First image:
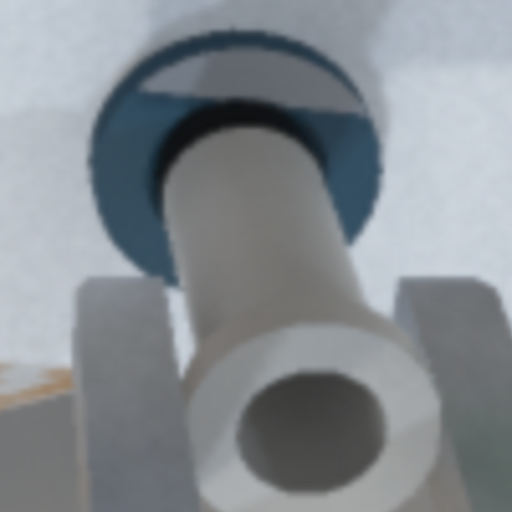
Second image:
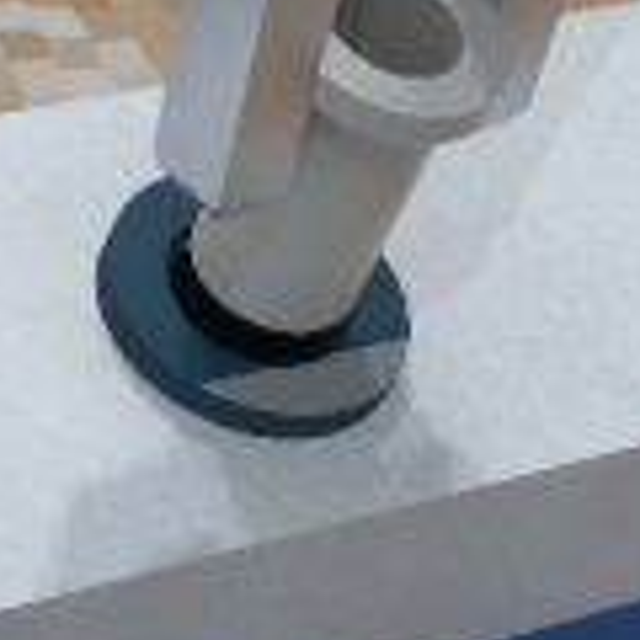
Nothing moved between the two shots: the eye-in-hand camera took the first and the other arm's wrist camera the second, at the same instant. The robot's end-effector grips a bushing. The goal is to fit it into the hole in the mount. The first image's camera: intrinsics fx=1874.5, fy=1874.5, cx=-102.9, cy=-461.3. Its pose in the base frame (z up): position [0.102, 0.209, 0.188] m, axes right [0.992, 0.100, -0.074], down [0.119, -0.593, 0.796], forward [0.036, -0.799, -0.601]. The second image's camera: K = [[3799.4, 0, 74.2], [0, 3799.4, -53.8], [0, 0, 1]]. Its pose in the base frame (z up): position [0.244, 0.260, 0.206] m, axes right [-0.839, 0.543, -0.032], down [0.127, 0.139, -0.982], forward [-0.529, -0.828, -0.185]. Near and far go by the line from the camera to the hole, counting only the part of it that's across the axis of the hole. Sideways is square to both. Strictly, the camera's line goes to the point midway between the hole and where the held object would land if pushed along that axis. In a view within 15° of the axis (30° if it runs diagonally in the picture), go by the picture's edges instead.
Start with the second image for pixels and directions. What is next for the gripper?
It's lined up and straight, so guide it straight in.

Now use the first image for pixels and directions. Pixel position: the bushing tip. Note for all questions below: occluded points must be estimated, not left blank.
(243, 197)

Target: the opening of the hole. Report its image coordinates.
(237, 176)

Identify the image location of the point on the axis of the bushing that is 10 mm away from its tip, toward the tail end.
(277, 315)

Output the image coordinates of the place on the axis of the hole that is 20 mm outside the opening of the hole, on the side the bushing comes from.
(308, 427)

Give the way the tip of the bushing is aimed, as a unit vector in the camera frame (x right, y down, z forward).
[0.00, -0.29, 0.96]

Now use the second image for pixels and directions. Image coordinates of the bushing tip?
(273, 263)

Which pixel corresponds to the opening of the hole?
(259, 288)

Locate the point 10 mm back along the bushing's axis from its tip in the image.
(338, 136)

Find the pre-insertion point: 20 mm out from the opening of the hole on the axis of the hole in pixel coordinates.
(391, 29)

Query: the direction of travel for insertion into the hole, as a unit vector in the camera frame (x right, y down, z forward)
[-0.30, 0.71, 0.64]

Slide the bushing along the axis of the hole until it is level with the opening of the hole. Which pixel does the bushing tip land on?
(260, 289)

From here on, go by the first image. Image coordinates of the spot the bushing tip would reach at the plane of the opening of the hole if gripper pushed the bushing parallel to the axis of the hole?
(237, 175)
